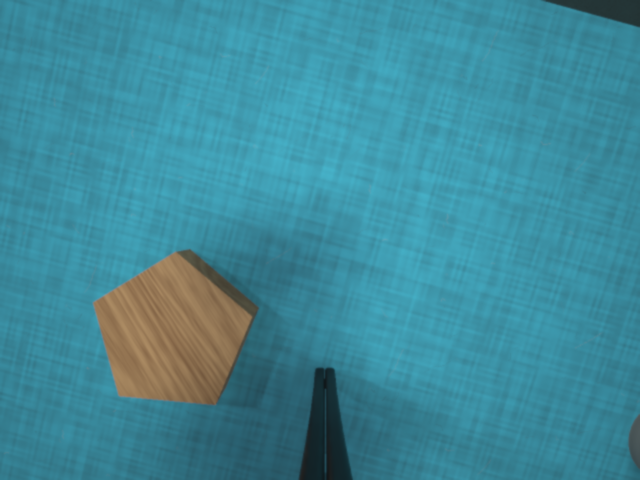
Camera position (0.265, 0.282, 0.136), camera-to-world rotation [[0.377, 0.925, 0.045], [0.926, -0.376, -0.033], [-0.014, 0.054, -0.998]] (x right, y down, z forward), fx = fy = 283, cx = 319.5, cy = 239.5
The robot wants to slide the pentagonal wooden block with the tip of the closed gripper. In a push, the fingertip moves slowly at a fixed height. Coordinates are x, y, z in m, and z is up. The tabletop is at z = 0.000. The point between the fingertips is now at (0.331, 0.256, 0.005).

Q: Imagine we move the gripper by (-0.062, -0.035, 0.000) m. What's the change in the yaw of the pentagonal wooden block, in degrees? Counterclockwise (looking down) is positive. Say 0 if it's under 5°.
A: 37
